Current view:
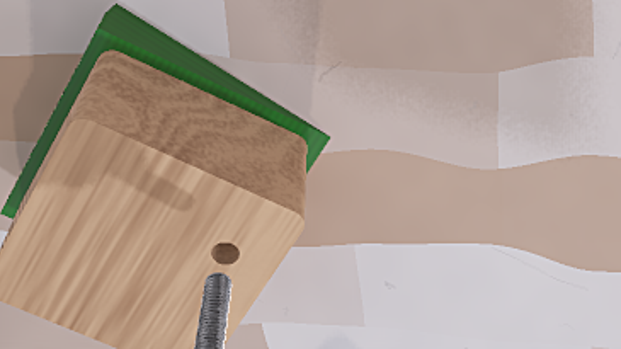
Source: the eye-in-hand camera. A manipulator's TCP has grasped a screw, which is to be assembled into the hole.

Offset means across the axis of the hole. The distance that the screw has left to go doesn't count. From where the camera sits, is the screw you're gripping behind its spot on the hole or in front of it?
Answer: In front
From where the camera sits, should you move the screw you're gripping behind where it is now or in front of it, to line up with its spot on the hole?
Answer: Behind
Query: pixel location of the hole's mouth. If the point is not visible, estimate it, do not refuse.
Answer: [225, 253]
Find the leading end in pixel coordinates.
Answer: [218, 282]
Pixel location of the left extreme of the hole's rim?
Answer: [211, 251]
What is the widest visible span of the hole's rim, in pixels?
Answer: 29 px
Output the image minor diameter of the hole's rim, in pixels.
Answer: 23 px
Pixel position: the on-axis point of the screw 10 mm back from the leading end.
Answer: [210, 338]
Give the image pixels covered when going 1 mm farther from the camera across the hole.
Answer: 5.0
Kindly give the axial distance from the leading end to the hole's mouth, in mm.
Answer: 11.7 mm
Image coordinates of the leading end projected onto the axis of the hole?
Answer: [217, 312]
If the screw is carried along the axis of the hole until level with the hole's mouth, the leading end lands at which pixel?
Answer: [226, 225]
